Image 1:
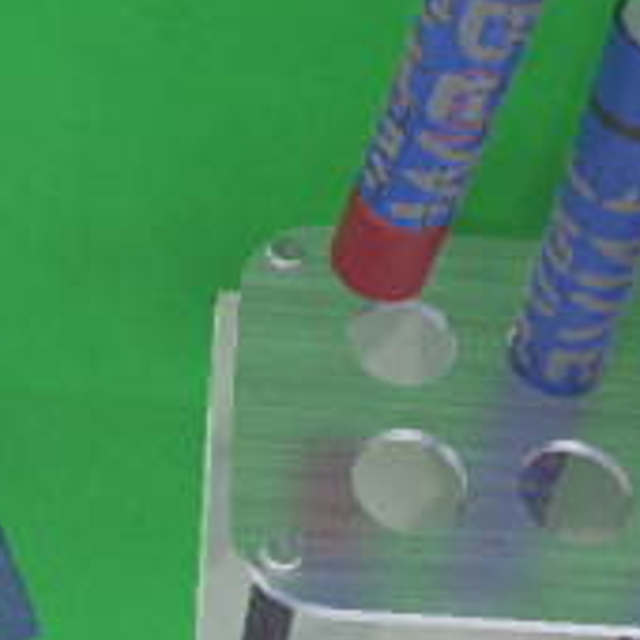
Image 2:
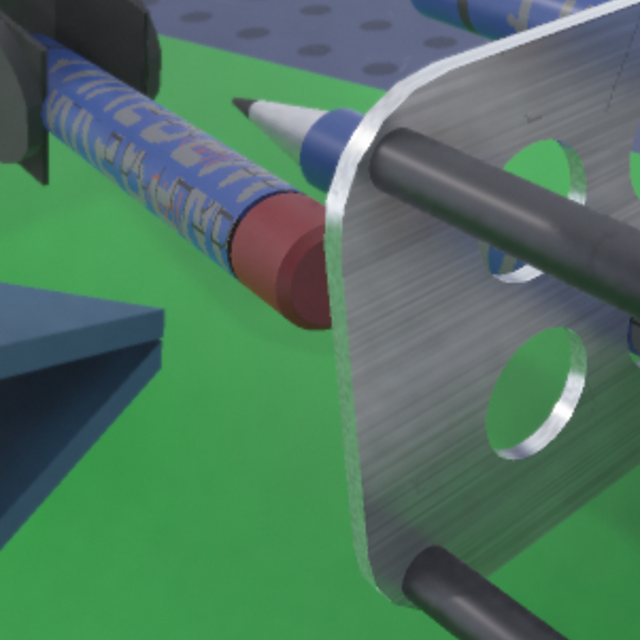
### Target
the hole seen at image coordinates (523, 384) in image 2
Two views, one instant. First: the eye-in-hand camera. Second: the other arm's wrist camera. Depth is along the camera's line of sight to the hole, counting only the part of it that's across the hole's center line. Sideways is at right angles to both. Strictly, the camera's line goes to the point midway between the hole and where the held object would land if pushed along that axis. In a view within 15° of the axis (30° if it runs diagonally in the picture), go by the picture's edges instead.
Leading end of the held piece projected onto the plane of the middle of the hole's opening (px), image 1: (351, 377)

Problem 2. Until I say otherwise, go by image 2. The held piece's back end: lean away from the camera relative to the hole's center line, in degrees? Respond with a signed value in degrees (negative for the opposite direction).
+9

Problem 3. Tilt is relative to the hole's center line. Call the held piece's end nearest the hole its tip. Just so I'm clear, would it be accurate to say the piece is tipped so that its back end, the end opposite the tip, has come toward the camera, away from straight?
No
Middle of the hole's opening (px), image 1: (402, 340)

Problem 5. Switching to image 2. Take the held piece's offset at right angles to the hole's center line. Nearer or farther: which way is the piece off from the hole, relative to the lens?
Nearer

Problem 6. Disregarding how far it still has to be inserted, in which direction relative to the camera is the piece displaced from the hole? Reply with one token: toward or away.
toward
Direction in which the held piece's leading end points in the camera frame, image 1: [-0.25, 0.80, 0.55]
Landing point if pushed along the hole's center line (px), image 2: (470, 360)
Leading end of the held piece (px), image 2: (334, 280)
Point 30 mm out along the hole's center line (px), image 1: (445, 163)
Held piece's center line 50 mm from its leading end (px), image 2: (139, 144)
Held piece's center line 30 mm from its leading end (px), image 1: (460, 55)
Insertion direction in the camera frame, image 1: [-0.11, 0.77, 0.63]
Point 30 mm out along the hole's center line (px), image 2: (321, 267)
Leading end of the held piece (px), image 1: (375, 270)

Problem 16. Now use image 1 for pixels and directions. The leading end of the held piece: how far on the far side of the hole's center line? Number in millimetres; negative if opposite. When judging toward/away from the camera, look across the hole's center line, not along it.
-6.9

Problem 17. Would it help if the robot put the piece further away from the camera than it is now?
Yes
